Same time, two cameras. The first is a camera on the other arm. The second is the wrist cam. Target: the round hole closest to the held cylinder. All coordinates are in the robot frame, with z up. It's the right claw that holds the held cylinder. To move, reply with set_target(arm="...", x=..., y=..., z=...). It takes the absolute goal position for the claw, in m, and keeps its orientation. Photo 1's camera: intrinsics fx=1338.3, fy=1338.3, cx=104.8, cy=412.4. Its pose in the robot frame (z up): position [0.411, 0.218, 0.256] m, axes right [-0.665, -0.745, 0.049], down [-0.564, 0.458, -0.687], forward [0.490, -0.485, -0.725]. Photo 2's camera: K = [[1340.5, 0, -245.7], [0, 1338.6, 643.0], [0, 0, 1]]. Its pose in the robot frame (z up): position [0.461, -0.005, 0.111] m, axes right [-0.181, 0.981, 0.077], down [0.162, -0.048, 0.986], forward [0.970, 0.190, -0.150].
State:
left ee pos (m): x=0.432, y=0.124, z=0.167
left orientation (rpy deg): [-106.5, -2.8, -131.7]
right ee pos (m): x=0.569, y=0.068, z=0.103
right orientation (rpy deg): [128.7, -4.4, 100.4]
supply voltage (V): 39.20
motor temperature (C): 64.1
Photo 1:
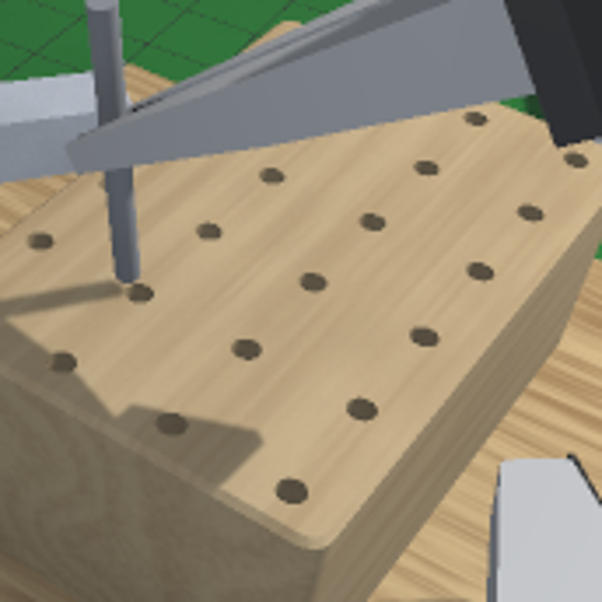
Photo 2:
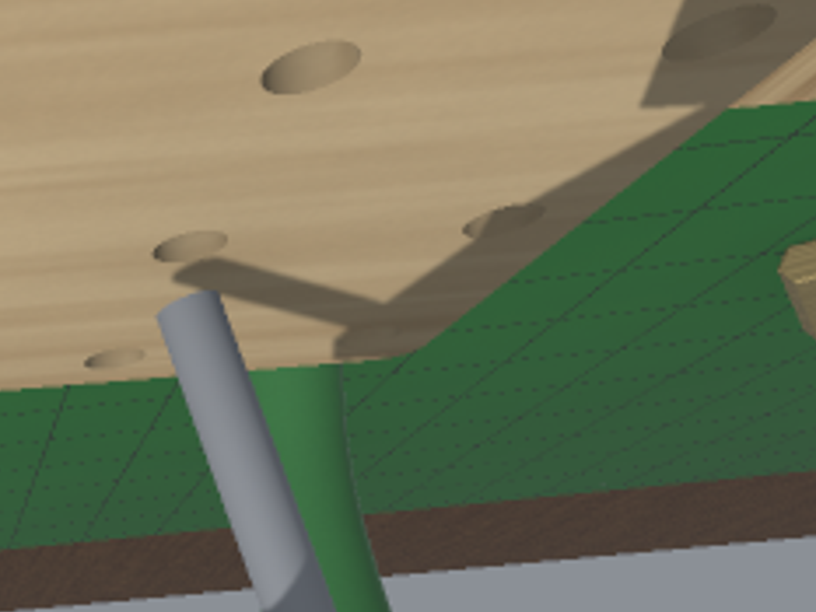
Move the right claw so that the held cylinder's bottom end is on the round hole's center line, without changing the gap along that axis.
set_target(arm="right", x=0.566, y=0.067, z=0.103)

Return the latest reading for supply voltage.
39.20 V
